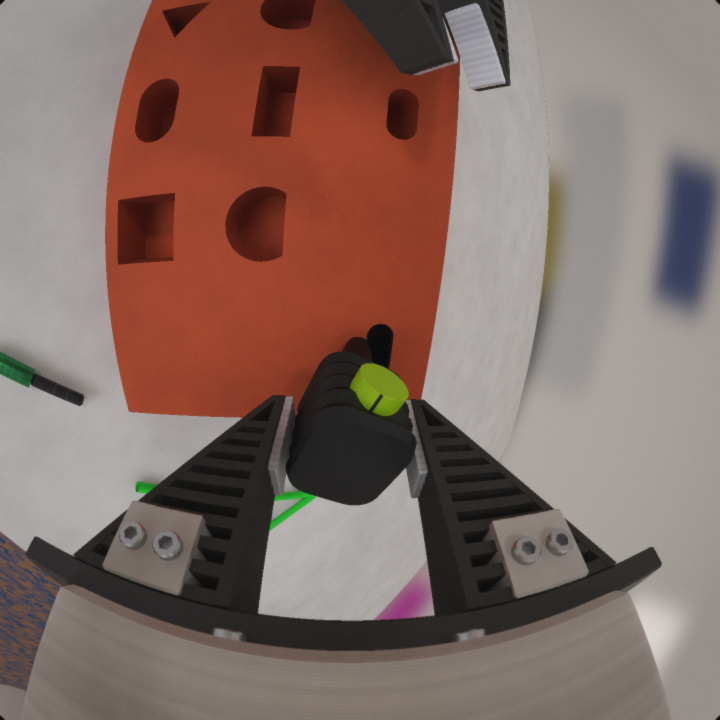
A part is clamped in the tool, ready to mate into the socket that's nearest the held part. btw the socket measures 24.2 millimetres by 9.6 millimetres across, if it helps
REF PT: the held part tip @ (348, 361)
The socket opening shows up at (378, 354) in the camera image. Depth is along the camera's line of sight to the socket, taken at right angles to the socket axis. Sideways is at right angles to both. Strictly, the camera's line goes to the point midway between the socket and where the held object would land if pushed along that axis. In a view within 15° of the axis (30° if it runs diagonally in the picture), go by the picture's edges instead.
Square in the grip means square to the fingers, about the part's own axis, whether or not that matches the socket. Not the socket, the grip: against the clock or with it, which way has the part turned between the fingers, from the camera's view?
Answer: with
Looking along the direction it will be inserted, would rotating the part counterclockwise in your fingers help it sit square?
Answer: Yes
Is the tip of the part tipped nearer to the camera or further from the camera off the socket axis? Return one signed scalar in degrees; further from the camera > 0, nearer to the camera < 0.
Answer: -3
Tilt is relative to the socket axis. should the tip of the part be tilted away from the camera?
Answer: yes
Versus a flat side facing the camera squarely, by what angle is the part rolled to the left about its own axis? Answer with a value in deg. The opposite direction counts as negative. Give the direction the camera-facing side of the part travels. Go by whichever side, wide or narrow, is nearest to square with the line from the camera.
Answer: -26
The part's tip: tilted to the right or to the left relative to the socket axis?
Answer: right
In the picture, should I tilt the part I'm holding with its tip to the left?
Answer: Yes
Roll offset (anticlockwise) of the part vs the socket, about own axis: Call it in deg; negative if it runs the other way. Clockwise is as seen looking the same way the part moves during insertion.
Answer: -22
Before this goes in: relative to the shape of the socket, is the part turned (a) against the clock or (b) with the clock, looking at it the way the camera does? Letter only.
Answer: b
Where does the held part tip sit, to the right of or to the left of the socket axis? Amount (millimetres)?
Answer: 11.4 mm left
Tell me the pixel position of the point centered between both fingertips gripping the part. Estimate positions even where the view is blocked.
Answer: (347, 412)
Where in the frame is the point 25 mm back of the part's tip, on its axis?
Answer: (348, 401)
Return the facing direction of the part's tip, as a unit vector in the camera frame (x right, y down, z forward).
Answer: [-0.03, -0.50, 0.87]
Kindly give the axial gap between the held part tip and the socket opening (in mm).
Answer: 2.2
